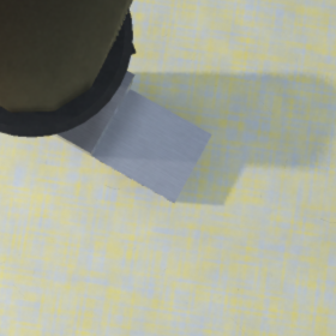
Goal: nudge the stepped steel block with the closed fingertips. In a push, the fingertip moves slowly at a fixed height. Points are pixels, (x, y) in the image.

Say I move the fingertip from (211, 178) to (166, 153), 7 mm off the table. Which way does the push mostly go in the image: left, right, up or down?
left

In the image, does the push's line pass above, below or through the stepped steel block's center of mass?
Through it

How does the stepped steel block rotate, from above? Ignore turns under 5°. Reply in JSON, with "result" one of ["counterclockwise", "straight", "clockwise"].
{"result": "straight"}
